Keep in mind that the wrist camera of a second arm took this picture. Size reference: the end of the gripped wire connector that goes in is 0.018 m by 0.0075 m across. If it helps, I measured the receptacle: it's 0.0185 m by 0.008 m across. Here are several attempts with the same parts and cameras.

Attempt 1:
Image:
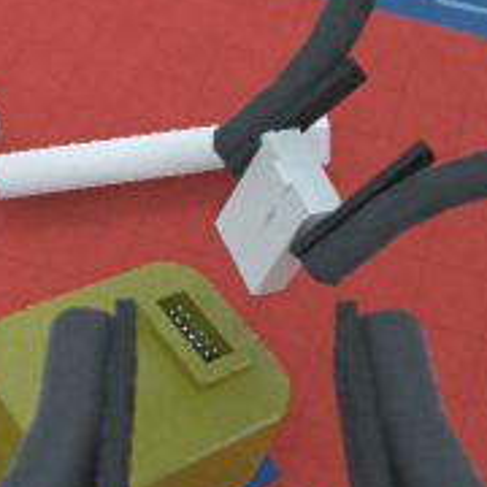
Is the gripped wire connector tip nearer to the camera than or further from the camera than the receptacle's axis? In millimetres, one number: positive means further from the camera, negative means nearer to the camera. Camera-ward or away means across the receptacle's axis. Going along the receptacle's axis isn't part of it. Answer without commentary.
+3
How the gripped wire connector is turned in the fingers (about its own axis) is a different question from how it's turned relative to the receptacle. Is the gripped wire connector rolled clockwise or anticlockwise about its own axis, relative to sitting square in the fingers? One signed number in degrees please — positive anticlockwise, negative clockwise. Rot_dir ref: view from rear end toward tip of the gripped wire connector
-11
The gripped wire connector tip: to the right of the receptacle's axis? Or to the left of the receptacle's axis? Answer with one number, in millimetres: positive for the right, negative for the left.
+4
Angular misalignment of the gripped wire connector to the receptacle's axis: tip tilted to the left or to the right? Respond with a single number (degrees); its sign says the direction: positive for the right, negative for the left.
-6
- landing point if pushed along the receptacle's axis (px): (218,324)
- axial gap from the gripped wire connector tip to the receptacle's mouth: 21 mm

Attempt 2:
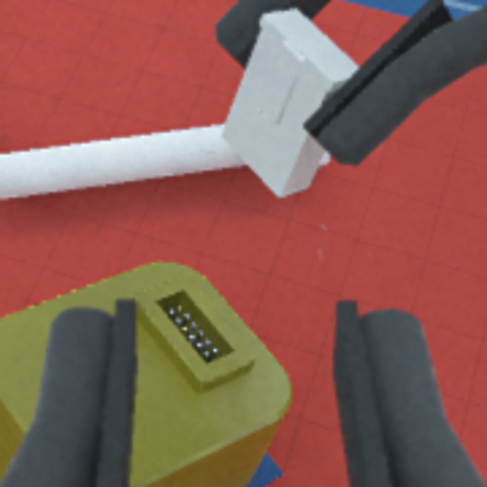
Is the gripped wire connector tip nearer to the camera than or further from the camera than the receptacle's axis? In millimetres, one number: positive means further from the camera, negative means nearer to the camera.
0
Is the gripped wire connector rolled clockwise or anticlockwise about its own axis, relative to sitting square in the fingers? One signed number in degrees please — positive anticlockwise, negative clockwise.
0
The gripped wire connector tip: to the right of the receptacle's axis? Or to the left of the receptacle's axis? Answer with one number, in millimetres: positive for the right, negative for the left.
0
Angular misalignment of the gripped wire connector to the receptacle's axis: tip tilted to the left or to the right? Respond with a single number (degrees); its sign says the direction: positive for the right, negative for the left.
0
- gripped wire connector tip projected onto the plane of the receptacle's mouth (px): (194,325)
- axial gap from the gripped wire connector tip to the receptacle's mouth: 48 mm
